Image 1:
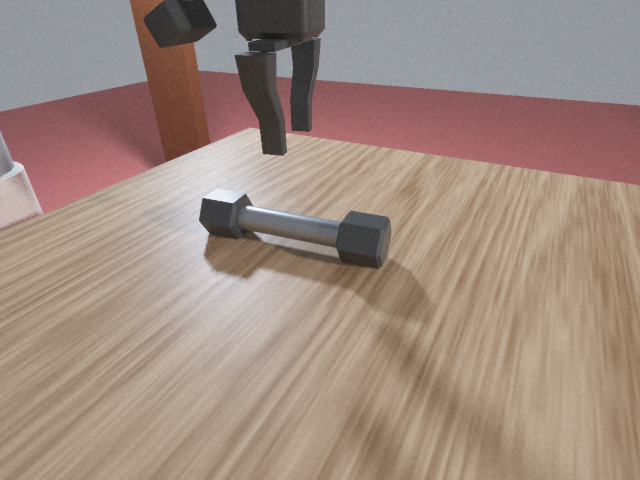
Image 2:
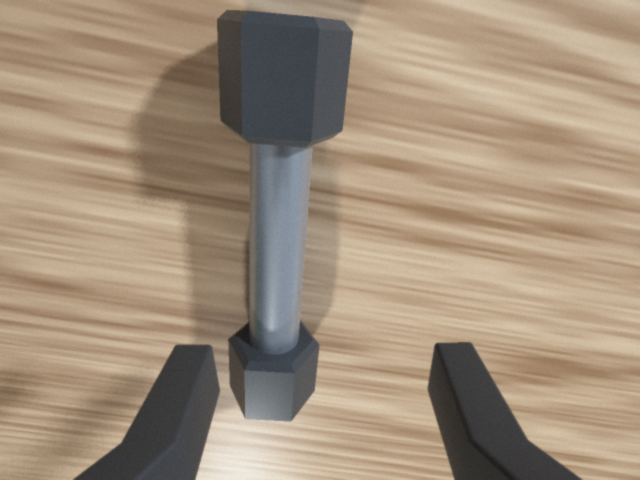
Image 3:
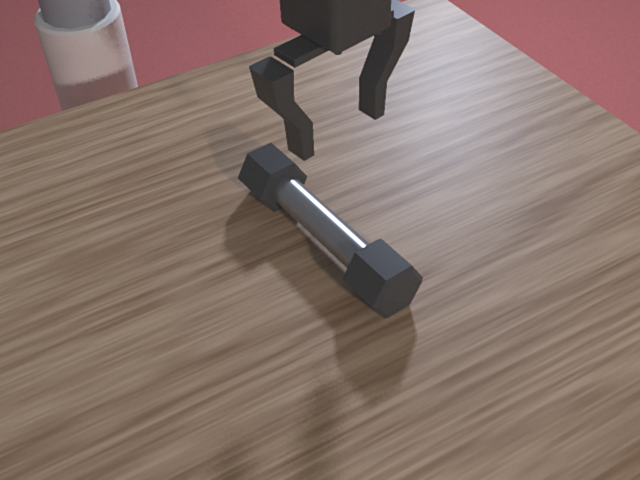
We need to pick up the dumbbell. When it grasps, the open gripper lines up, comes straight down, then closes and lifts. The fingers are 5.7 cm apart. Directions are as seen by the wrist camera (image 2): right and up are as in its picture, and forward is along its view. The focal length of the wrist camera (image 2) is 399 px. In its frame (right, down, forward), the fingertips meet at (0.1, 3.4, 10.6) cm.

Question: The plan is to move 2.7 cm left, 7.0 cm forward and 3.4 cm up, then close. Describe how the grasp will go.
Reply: It's held firmly, and lifts cleanly.

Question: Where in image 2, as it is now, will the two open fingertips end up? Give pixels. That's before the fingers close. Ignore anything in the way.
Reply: (196, 240) and (325, 239)

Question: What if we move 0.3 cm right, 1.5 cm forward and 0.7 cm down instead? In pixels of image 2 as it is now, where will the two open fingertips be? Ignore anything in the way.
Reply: (239, 377) and (427, 375)

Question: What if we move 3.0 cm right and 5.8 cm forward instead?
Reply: (326, 323) and (464, 322)
